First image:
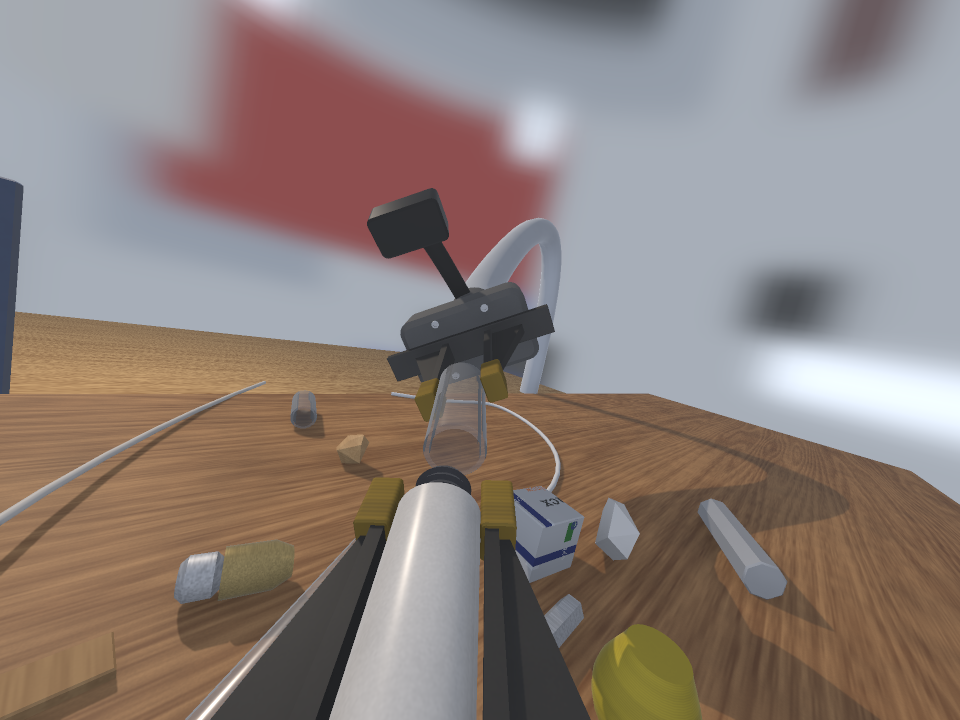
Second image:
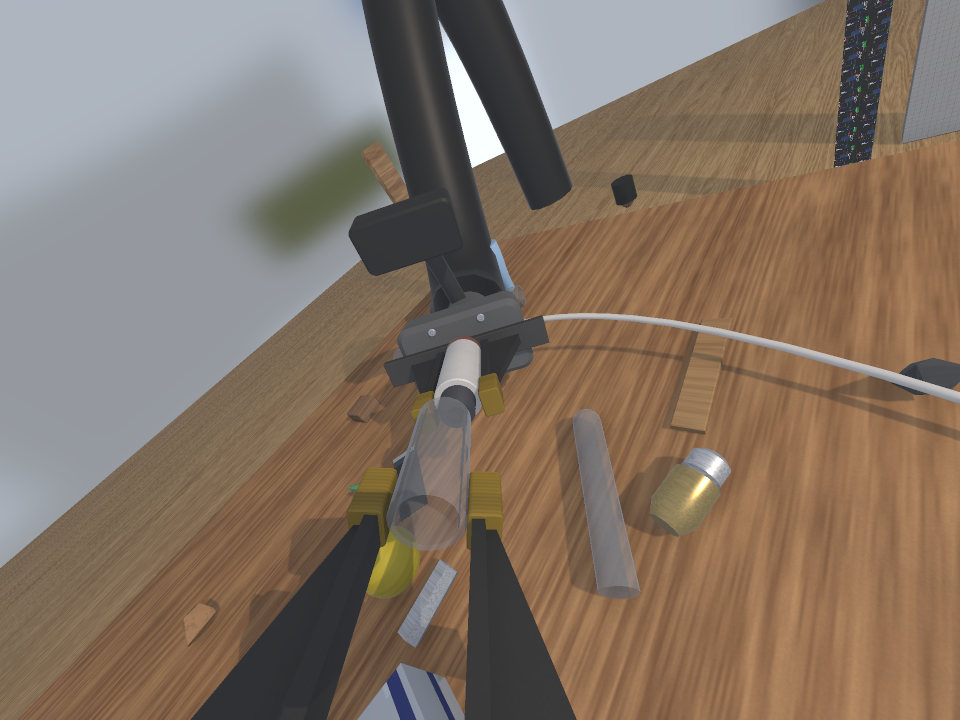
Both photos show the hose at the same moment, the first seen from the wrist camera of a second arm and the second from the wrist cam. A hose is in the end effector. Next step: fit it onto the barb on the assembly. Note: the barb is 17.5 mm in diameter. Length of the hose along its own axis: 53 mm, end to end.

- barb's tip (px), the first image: (444, 482)
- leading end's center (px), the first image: (455, 451)
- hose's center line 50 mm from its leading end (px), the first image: (462, 385)
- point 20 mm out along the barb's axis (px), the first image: (450, 445)
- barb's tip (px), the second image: (456, 415)
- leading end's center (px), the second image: (444, 420)
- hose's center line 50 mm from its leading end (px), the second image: (428, 513)
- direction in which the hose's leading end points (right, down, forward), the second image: [-0.01, -0.36, 0.93]
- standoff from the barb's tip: 10.2 mm
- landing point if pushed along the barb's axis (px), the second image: (447, 407)
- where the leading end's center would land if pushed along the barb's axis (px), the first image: (452, 470)
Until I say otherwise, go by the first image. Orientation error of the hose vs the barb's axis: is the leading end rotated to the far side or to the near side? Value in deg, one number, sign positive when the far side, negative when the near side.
+1
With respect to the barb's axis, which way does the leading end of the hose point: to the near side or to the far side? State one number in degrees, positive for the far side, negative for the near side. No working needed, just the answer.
+1
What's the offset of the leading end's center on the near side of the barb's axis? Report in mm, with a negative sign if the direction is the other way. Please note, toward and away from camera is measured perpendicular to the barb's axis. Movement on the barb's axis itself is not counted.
+5.2
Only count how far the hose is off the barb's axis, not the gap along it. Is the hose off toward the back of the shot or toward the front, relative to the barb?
Toward the front
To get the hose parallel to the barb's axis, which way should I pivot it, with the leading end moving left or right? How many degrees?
left, 1°
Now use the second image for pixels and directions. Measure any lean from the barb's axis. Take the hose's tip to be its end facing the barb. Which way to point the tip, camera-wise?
Toward the camera.
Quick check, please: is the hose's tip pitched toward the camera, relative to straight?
No
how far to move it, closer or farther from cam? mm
farther, 3.2 mm
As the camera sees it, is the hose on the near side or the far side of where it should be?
the near side
